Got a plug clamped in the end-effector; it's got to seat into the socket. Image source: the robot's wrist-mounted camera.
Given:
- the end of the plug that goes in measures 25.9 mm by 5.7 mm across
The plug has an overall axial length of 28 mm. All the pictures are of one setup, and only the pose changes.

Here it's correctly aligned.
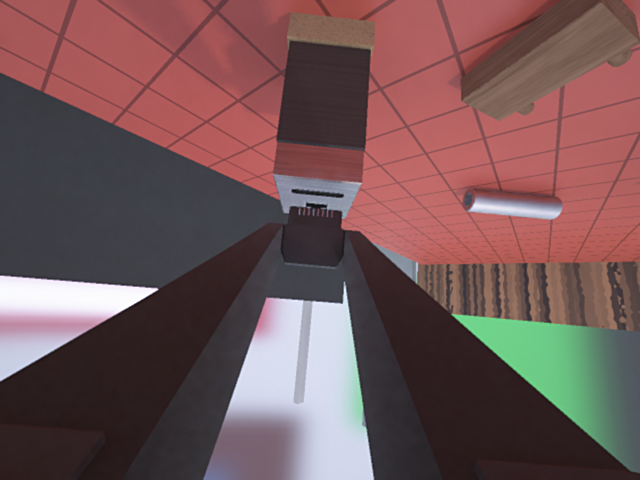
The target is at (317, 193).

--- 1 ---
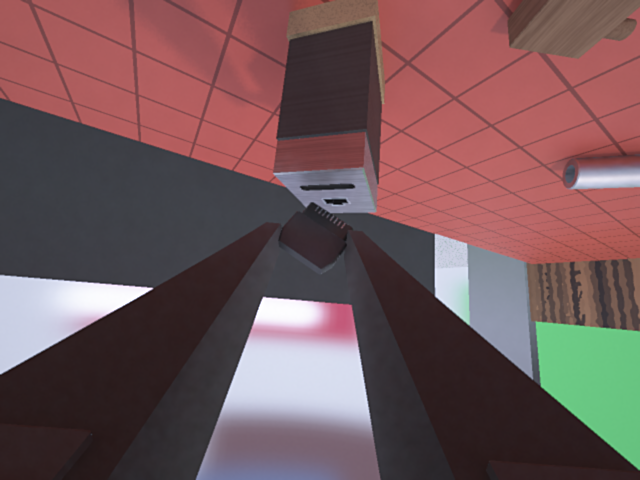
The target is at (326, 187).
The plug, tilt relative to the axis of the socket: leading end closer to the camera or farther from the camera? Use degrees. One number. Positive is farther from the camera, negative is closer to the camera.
18
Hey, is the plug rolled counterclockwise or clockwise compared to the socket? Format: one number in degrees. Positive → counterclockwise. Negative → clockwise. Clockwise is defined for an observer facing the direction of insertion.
-20
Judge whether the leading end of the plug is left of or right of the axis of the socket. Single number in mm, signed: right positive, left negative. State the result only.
3.4
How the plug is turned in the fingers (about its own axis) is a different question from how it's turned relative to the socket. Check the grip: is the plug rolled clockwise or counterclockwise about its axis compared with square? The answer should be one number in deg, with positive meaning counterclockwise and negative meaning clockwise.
-4
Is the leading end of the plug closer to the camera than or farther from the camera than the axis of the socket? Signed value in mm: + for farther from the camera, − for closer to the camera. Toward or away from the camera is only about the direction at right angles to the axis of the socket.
12.0
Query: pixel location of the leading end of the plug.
(331, 216)
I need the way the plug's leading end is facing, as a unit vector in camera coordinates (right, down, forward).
[0.55, -0.71, 0.43]

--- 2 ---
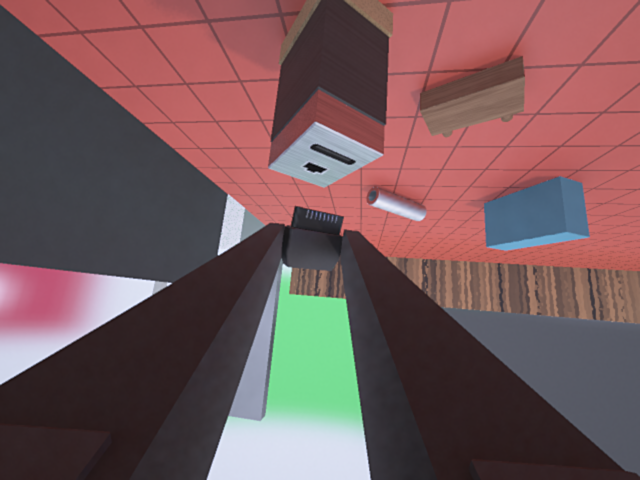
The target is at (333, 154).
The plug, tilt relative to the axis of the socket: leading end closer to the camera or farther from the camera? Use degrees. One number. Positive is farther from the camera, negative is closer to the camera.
-20
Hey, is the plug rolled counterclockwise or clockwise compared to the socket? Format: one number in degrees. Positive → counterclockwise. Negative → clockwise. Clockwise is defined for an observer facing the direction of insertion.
1
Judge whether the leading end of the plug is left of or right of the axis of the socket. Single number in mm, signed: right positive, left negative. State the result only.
-4.1
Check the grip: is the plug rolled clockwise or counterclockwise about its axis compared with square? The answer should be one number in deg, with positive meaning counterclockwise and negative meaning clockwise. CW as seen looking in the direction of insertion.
-28
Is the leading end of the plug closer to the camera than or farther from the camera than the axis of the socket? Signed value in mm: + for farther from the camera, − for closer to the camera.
-1.9
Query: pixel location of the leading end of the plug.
(320, 211)
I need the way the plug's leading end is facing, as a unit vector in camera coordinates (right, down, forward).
[0.22, -0.97, -0.12]

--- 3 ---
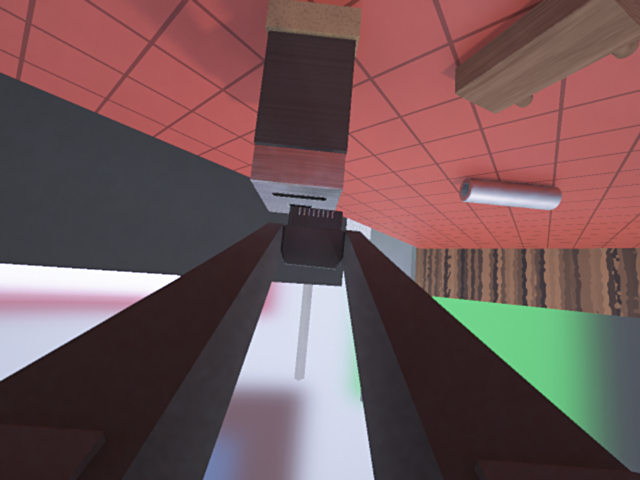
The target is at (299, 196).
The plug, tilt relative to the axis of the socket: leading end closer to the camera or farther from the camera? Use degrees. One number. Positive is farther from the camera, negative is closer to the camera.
0
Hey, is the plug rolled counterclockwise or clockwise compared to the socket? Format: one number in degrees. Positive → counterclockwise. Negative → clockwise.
0
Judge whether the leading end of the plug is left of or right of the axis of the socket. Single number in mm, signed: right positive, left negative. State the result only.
8.9
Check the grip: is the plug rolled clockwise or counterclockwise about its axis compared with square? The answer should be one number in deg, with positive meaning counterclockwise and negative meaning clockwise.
0
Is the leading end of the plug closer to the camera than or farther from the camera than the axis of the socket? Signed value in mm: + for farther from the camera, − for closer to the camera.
1.5
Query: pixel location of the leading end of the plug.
(316, 209)
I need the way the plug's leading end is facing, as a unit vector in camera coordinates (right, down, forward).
[0.10, -0.98, 0.14]
